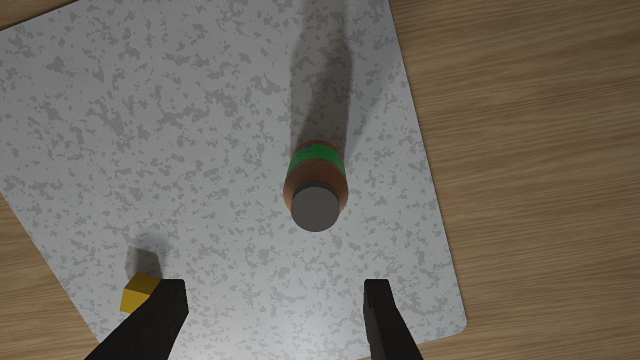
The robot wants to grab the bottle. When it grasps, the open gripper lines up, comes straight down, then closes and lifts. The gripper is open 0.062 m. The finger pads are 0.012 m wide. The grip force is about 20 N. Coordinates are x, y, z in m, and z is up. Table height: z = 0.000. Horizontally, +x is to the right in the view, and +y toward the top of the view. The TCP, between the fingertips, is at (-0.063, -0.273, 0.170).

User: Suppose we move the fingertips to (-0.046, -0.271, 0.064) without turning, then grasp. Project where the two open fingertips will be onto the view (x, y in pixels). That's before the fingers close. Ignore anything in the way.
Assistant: (271, 185) and (372, 185)

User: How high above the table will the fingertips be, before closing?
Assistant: 0.064 m

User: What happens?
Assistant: It's held firmly, and lifts cleanly.

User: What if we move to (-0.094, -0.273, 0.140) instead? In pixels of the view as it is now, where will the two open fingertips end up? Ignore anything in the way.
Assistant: (137, 252) and (282, 252)

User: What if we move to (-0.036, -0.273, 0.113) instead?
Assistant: (280, 224) and (406, 224)

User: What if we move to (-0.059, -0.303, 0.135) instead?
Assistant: (229, 303) and (362, 303)

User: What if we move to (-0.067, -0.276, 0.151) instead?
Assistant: (194, 273) and (348, 273)

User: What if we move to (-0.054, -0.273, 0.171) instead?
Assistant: (211, 298) and (389, 298)

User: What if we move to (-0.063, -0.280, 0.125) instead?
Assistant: (220, 248) and (352, 248)

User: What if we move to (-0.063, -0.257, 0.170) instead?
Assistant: (181, 256) and (365, 256)

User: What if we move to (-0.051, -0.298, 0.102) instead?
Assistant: (256, 257) and (370, 257)
